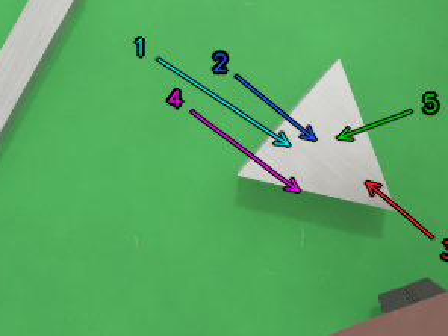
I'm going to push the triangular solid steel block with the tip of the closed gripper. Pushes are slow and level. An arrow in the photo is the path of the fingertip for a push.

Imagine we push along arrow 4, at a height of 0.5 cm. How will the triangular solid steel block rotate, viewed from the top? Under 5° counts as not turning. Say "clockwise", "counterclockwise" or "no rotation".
counterclockwise
